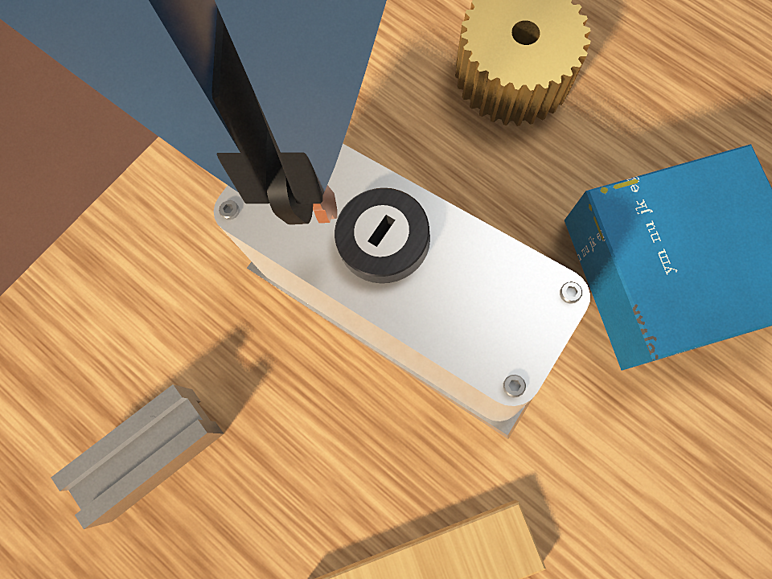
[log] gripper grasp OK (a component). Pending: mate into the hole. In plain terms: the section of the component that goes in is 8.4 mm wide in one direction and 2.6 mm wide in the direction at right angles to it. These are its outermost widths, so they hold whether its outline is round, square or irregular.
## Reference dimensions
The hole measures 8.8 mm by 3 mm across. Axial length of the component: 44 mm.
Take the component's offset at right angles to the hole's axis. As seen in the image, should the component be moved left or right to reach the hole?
Right

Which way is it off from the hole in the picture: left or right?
Left

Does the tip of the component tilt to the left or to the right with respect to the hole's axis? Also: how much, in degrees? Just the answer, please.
right, 6°

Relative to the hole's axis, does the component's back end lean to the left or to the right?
left

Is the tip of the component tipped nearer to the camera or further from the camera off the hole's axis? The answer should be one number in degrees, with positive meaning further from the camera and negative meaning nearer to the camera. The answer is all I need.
8

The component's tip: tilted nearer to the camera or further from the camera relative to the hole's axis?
further

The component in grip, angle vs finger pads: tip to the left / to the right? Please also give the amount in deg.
right, 8°

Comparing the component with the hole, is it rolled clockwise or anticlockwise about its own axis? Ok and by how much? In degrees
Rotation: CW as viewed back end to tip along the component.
anticlockwise, 34°

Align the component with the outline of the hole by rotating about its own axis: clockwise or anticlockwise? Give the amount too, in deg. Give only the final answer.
clockwise, 34°

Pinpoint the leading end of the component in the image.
(331, 213)

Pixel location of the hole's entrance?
(381, 230)

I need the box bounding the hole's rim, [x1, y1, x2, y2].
[367, 214, 395, 247]

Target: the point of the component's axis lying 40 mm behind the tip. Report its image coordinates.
(282, 161)

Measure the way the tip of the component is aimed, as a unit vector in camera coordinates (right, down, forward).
[0.14, 0.12, 0.98]
